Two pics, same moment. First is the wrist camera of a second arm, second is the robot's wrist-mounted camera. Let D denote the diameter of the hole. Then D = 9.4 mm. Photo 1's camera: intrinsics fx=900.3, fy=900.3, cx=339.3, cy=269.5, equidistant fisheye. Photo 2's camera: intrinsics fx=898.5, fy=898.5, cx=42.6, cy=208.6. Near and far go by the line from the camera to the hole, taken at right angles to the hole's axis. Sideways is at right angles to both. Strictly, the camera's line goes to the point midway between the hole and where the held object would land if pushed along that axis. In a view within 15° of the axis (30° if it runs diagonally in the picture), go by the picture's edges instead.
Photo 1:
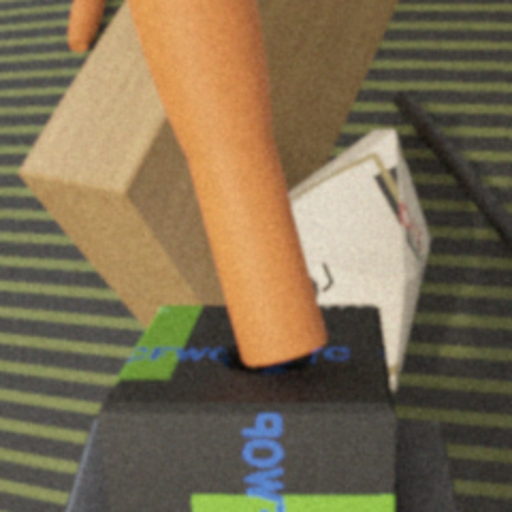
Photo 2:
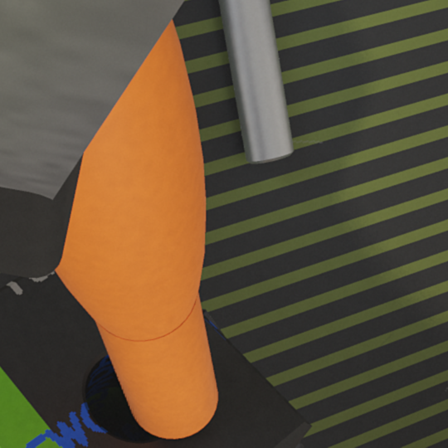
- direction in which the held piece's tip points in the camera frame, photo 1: [0.26, 0.96, 0.08]
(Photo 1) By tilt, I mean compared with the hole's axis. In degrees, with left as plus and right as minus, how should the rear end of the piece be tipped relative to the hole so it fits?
-14°
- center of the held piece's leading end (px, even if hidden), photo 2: [173, 397]
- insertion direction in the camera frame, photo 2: [-0.08, 0.59, 0.80]
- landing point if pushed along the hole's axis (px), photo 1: [286, 365]
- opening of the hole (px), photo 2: [134, 392]
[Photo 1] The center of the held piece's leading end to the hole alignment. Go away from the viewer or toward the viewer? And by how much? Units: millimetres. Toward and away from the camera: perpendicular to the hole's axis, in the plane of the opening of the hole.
away, 3.0 mm
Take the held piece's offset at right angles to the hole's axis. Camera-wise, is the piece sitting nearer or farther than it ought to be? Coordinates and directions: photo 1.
nearer
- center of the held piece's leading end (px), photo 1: [286, 352]
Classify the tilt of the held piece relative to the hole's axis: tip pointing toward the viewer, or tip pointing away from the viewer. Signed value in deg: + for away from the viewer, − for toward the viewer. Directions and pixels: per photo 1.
-12
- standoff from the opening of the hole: 1.3 mm
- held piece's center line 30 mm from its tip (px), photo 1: [203, 45]
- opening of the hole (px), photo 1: [267, 354]
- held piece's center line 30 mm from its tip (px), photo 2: [120, 216]
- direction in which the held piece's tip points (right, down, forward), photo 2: [0.23, 0.57, 0.79]
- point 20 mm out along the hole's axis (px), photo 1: [262, 151]
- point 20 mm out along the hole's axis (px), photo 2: [175, 280]
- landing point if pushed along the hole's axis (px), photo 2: [170, 403]
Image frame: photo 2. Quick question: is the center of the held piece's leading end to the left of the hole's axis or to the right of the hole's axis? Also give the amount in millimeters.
right, 3.5 mm
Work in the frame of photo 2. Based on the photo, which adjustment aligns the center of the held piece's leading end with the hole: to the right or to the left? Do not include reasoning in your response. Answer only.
left
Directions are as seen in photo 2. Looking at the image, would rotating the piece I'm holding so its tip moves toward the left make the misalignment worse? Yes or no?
No
